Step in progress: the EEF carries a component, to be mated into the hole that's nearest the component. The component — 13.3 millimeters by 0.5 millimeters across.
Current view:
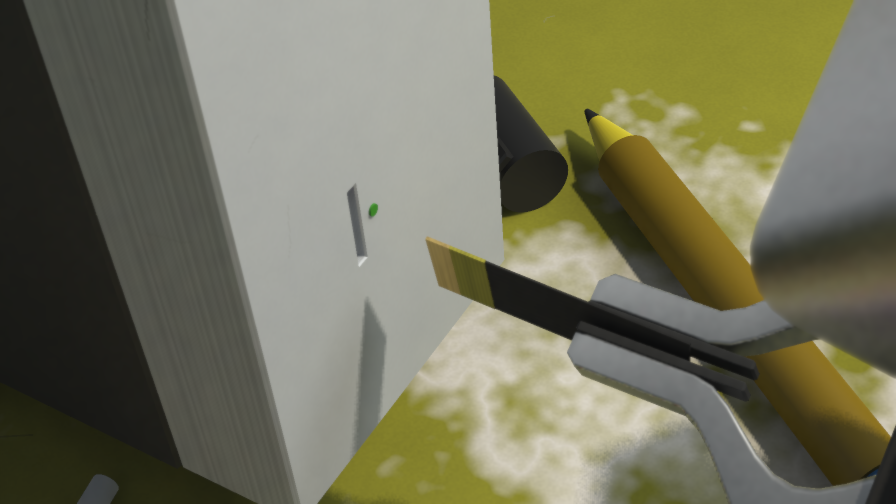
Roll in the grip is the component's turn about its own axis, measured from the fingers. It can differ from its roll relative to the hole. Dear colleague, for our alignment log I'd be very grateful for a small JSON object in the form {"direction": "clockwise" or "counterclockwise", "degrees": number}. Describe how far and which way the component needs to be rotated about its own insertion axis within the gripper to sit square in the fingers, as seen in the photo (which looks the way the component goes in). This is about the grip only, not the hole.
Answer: {"direction": "counterclockwise", "degrees": 15}

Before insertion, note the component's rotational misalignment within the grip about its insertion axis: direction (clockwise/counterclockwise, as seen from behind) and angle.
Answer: Clockwise, 15°

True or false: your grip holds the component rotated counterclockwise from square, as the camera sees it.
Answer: False

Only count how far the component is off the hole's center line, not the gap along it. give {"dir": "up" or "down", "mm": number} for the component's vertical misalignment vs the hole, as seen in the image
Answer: {"dir": "down", "mm": 1.1}

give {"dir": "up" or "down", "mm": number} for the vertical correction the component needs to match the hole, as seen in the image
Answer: {"dir": "up", "mm": 1.1}

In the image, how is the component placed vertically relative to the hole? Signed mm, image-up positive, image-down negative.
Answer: -1.1 mm

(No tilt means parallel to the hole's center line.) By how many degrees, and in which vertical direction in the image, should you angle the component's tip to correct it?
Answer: 2° down

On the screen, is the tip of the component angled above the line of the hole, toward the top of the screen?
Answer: Yes

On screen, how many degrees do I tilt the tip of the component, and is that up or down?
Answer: 2°, down

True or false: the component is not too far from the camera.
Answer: False

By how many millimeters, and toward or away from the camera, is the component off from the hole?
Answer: 9.7 mm away from the camera.

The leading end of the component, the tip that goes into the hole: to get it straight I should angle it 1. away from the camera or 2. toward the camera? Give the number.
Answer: 1

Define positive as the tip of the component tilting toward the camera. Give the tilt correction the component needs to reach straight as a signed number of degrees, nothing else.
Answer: -2

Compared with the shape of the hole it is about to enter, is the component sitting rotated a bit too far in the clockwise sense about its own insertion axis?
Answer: No

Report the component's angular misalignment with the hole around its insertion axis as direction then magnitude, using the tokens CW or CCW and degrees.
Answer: CCW 13
